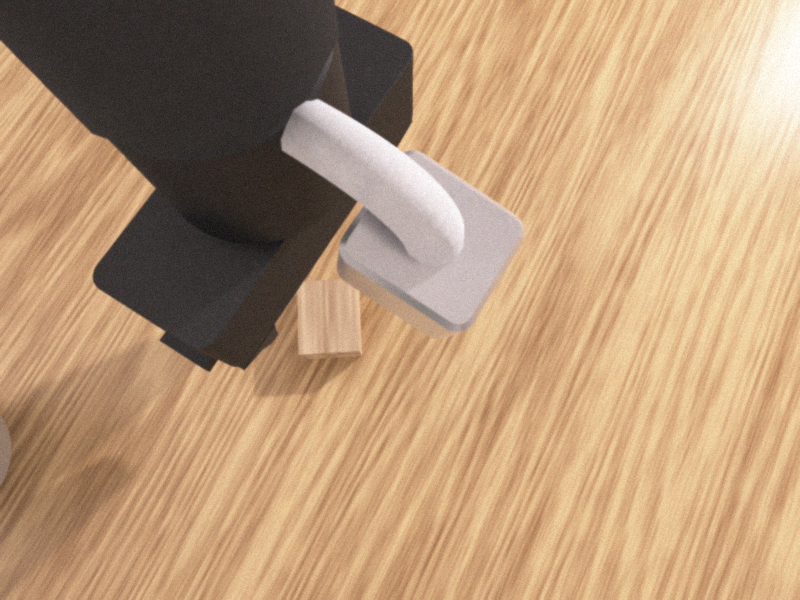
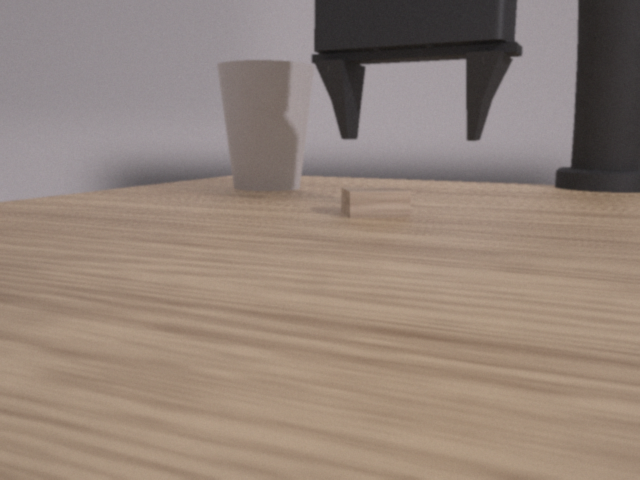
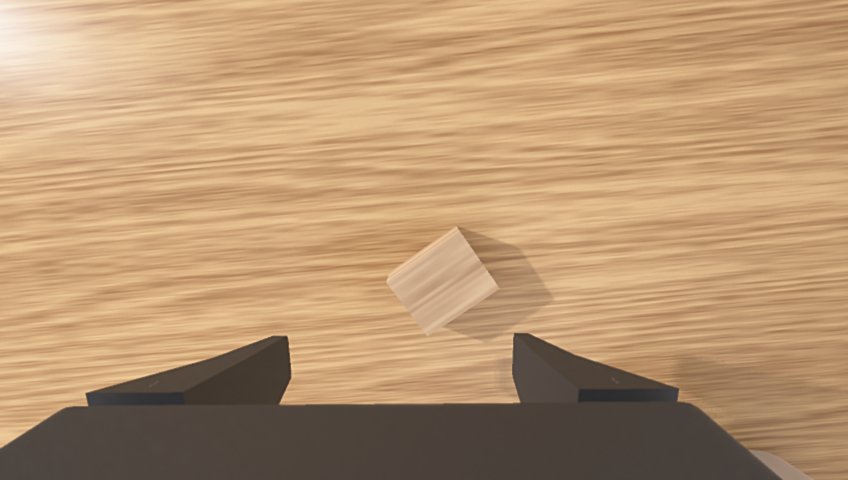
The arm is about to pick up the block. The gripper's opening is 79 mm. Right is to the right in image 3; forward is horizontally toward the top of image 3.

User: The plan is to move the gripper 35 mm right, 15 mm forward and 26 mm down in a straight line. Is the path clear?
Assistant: Yes.
